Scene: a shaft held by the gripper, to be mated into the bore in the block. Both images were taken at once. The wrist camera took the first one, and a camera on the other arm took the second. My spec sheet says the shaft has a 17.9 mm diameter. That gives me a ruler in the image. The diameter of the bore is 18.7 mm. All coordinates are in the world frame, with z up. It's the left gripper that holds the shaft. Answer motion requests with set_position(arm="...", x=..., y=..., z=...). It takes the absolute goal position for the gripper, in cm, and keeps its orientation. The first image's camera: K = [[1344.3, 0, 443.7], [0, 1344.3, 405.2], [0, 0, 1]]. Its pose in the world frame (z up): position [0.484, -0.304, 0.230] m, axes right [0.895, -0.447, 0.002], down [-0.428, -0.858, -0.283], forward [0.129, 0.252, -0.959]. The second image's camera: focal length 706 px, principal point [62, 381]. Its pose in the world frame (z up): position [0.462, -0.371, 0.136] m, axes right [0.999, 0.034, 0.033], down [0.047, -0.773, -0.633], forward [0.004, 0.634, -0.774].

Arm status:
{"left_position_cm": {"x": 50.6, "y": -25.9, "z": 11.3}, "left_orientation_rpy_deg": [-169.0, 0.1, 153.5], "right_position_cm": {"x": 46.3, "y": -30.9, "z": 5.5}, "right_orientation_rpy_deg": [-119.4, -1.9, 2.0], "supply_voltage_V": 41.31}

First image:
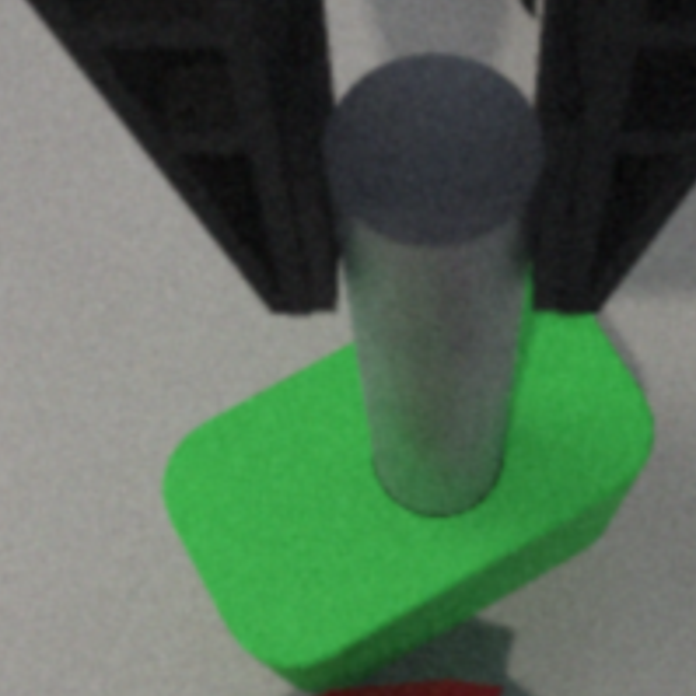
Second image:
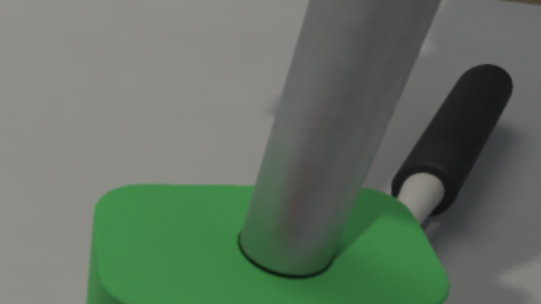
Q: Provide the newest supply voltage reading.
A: 41.31 V
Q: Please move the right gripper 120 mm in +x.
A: set_position(arm="right", x=58.3, y=-30.9, z=5.5)
